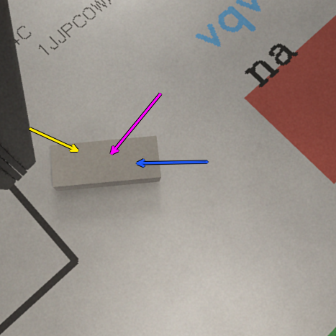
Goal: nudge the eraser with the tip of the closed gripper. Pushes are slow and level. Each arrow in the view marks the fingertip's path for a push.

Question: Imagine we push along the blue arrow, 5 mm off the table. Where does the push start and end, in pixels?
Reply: From (206, 161) to (137, 163)

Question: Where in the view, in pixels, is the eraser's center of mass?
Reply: (105, 163)

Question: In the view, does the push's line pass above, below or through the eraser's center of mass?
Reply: Through it

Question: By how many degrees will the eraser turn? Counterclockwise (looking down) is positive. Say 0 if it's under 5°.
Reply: 0
